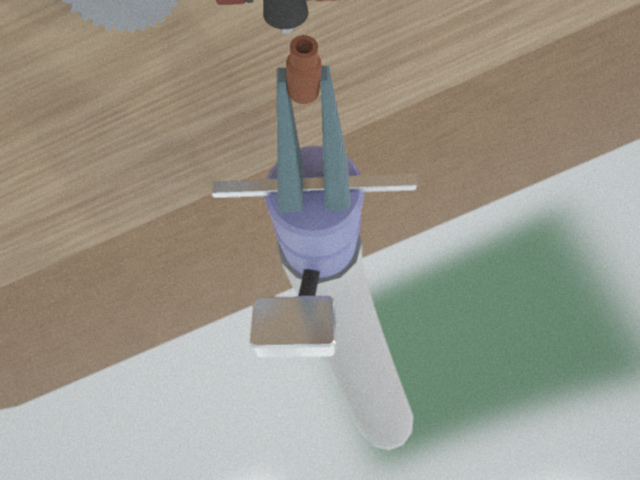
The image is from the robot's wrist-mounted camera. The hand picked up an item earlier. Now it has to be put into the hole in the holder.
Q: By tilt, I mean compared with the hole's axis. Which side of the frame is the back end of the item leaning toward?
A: Left

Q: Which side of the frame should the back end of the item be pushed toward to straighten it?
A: Right

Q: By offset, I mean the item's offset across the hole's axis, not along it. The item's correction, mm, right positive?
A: 5 mm

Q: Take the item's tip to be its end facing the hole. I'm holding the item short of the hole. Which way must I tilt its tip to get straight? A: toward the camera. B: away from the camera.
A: B

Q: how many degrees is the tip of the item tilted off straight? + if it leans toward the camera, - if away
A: +5°

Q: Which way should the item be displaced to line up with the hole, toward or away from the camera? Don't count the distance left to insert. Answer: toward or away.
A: toward

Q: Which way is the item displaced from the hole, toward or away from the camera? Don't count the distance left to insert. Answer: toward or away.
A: away

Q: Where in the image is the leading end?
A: (287, 28)

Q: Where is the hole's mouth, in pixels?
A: (304, 46)

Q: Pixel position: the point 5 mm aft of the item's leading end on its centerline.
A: (285, 14)

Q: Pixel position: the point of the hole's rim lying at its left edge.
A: (294, 46)

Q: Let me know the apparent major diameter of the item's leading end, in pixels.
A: 17 px

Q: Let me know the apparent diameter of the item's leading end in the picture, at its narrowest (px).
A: 12 px

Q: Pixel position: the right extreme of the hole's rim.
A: (313, 46)

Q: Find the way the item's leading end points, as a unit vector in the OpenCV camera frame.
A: [0.02, 0.39, 0.92]

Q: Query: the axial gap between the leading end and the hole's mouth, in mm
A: 7 mm

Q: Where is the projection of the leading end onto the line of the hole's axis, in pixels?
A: (304, 30)

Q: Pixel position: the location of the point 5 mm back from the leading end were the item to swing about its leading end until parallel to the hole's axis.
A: (286, 15)

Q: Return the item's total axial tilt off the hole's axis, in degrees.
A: 6°
